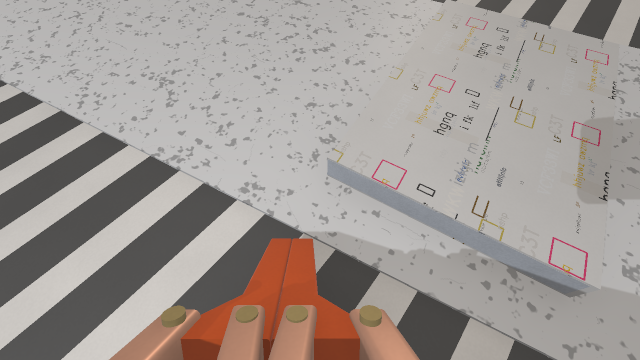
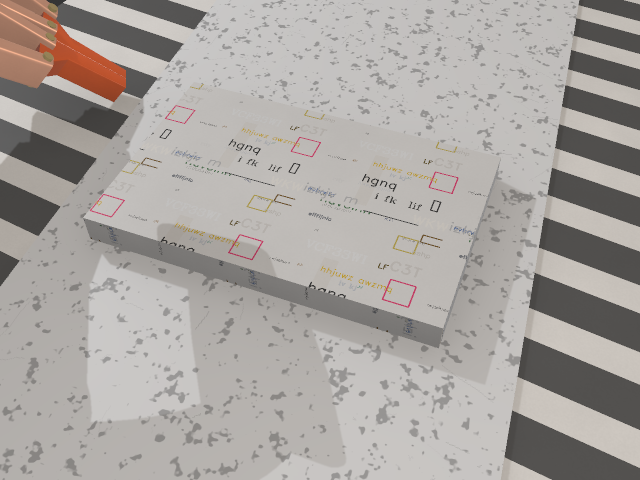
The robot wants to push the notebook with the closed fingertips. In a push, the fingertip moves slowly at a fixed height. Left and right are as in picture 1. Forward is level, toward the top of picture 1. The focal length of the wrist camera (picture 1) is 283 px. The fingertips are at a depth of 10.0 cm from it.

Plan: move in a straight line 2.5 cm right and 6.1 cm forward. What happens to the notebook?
It slides, and turns clockwise by about 15° (seen from above).

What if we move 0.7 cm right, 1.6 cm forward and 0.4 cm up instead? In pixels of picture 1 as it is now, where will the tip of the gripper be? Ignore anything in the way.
(312, 206)
